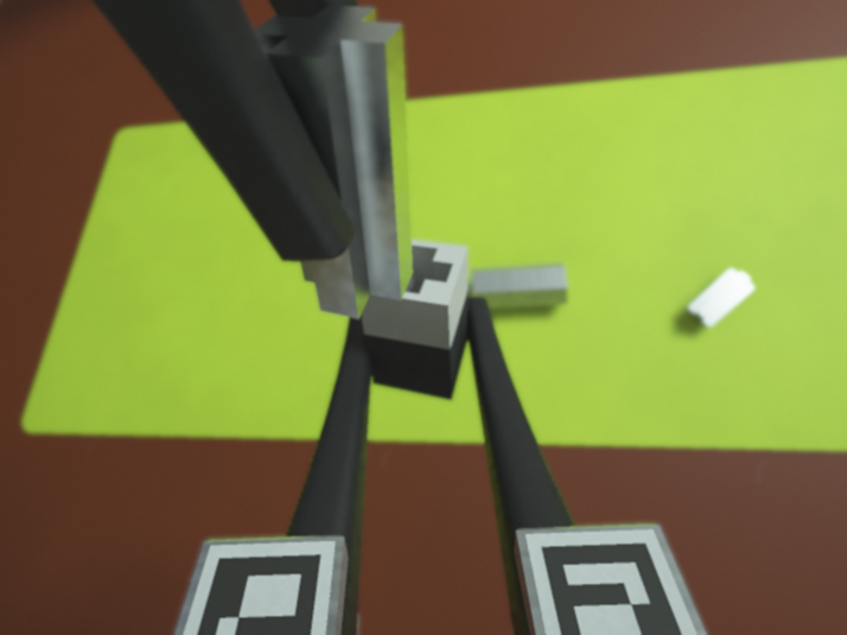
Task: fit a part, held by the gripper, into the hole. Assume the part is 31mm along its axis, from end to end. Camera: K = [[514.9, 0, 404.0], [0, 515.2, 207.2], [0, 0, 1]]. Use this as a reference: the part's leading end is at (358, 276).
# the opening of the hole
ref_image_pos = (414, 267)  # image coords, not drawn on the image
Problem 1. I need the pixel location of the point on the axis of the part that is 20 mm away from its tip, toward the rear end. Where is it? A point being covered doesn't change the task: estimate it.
(340, 135)
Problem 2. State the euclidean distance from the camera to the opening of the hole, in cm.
9.6 cm
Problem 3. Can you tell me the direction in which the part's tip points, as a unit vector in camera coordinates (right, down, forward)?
[0.04, 0.79, 0.61]
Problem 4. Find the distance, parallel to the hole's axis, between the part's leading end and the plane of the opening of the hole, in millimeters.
19 mm
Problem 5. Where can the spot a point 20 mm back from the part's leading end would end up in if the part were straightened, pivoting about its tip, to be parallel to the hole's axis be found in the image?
(334, 128)
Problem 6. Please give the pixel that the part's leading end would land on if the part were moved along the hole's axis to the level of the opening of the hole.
(375, 379)
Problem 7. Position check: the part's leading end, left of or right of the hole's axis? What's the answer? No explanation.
left
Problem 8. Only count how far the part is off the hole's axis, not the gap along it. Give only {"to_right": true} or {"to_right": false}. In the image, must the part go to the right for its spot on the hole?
{"to_right": true}
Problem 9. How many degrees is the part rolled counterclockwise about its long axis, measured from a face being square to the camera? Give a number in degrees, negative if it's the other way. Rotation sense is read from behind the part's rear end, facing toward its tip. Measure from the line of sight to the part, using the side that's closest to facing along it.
-26
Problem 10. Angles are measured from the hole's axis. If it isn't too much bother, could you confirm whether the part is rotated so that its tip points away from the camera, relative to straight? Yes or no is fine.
Yes
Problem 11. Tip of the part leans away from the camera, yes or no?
Yes
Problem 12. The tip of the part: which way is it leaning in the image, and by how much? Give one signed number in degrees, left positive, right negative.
2°
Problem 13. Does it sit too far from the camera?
No.
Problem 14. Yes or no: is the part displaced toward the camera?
Yes
